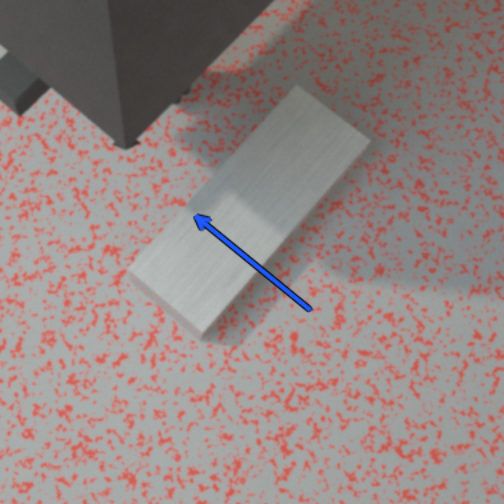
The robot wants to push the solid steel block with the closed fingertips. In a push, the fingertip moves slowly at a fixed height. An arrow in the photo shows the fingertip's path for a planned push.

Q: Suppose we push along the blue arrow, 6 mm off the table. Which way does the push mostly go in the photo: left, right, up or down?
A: left

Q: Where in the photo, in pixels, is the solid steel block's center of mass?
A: [248, 211]

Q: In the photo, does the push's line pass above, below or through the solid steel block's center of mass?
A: Below it

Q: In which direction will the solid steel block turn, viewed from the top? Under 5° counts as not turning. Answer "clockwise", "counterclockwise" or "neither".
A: clockwise
